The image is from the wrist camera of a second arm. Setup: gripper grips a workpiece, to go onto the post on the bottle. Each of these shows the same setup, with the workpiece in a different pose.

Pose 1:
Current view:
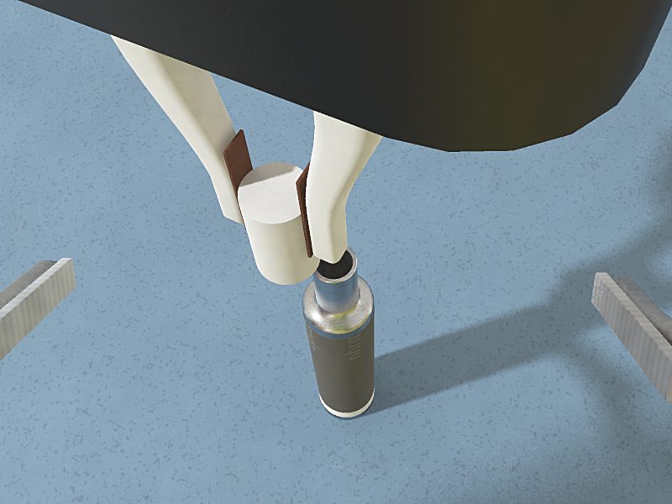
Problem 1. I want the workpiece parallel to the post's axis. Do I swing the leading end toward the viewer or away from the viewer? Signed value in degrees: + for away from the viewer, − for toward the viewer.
0.0
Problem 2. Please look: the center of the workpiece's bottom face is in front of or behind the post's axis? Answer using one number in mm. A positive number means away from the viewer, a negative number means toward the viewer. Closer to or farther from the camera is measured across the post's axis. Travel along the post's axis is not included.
+3.7
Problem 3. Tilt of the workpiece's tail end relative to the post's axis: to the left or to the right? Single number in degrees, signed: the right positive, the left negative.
+0.1
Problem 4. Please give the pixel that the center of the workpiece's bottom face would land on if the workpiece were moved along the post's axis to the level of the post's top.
(288, 256)
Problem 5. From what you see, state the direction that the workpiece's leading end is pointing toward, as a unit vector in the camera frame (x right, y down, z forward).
[0.04, 0.51, 0.86]

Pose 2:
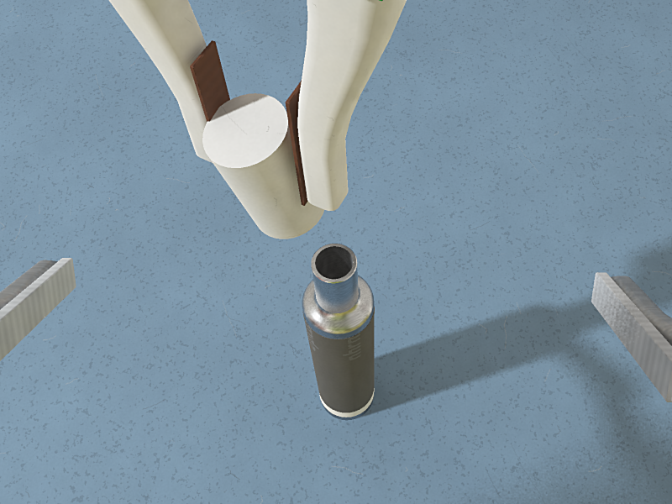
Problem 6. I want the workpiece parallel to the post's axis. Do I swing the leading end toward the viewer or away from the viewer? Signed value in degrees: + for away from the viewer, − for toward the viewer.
-2.2
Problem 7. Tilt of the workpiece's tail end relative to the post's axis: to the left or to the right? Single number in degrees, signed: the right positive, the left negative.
-11.2
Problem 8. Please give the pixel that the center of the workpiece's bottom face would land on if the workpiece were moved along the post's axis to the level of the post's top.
(300, 266)
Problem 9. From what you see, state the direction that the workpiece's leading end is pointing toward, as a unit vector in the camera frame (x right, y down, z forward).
[0.23, 0.44, 0.87]

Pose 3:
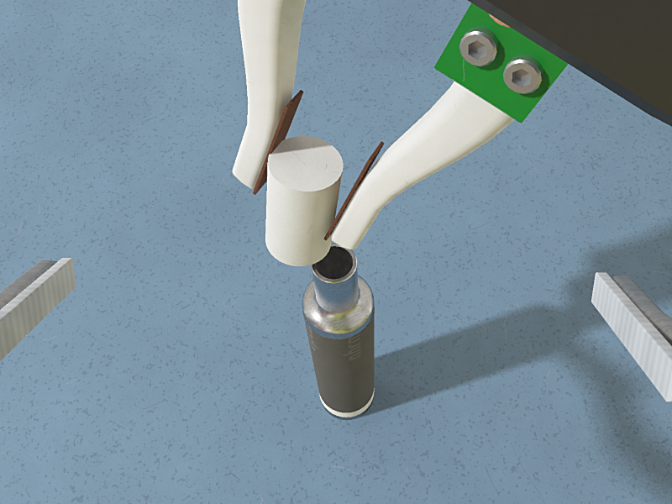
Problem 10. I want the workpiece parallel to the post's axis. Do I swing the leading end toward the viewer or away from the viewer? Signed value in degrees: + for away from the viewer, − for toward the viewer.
+4.5
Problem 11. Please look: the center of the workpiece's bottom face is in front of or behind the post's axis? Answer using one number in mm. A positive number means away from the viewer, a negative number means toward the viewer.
+5.8
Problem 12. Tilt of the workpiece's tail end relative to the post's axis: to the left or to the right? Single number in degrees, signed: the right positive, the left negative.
+9.1
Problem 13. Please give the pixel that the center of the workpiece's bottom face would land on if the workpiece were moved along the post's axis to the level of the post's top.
(299, 247)
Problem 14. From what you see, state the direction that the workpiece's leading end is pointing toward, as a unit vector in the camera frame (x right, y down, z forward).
[-0.10, 0.59, 0.80]

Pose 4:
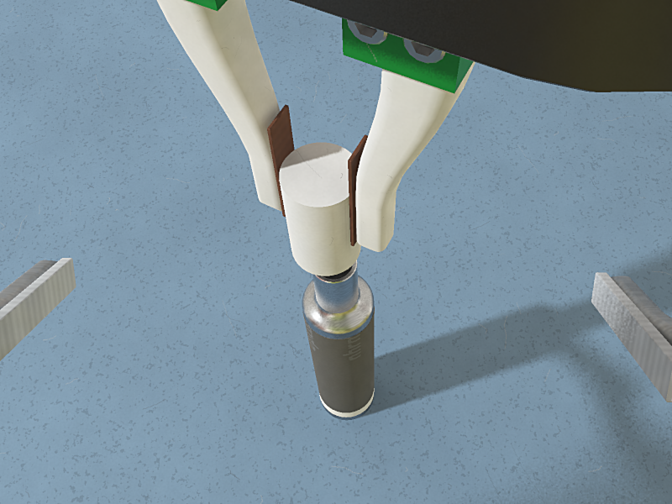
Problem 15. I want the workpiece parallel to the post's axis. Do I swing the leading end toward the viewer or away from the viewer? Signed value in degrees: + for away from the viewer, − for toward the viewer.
+0.6
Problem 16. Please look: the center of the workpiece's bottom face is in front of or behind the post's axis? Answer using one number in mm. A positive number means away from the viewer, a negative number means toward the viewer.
-1.3
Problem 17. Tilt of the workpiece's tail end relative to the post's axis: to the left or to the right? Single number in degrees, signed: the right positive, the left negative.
+0.6
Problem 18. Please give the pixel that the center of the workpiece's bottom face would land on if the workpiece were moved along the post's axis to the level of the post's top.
(328, 267)
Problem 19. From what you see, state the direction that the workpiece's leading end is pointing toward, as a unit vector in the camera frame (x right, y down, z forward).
[0.04, 0.52, 0.85]

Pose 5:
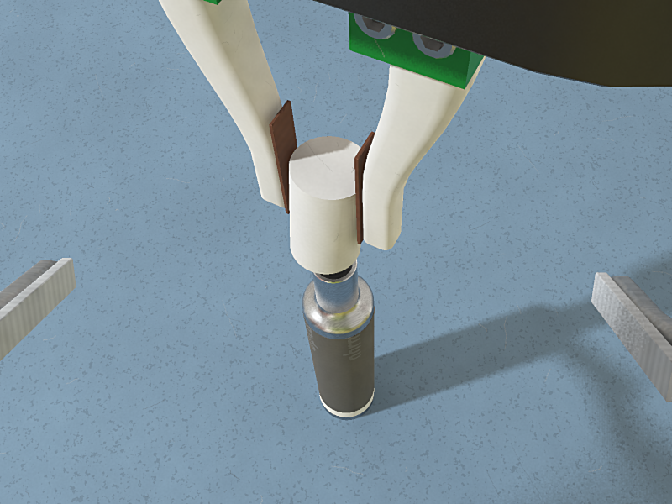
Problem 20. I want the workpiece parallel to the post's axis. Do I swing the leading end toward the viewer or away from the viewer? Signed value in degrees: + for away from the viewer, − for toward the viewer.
+2.0
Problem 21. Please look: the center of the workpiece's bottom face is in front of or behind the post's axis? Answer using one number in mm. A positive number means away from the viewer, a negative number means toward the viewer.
-2.2
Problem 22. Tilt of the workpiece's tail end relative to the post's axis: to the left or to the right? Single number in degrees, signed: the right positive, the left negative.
+5.6
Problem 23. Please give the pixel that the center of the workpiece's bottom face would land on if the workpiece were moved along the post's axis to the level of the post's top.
(328, 270)
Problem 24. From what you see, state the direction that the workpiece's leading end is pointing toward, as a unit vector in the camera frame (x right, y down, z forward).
[-0.05, 0.54, 0.84]

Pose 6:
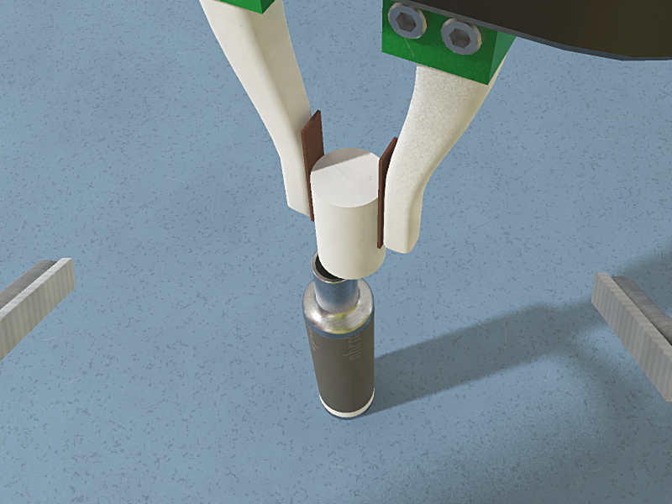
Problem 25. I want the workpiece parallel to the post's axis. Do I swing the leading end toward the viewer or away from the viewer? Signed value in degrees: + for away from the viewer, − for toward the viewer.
+3.8
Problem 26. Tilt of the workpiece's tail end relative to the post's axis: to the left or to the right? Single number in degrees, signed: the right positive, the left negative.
+0.6
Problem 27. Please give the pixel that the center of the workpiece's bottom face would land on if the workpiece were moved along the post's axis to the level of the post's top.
(352, 261)
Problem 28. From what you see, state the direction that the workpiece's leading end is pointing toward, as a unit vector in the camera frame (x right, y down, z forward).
[0.04, 0.56, 0.82]

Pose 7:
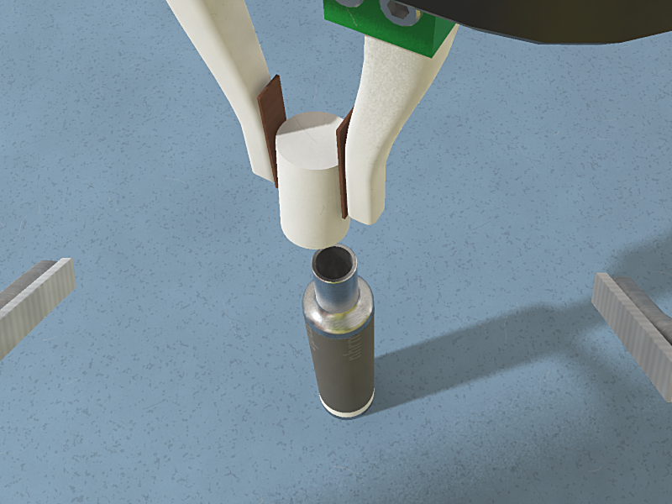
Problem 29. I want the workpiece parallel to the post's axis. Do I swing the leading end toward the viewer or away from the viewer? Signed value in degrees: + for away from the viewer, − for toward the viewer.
+3.5
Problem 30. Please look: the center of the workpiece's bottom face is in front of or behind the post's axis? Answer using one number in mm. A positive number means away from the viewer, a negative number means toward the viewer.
+4.6
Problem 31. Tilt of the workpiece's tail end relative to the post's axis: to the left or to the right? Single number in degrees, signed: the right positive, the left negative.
+4.6
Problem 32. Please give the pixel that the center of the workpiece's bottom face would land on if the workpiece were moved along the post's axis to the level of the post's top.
(318, 248)
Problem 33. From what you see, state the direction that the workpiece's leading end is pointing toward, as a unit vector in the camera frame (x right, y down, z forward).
[-0.03, 0.57, 0.82]

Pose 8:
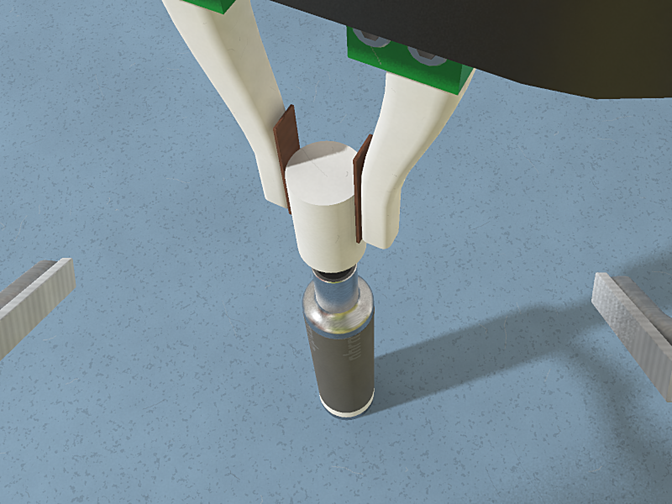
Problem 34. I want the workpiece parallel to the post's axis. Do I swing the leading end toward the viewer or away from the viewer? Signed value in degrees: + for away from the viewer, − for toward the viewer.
0.0
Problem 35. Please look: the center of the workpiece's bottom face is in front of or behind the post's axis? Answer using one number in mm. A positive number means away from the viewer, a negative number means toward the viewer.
0.0
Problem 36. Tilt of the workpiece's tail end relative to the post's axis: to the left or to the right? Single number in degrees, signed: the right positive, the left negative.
0.0
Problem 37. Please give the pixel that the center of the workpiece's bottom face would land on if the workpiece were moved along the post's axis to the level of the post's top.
(334, 262)
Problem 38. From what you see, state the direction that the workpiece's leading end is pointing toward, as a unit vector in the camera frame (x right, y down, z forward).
[0.05, 0.51, 0.86]
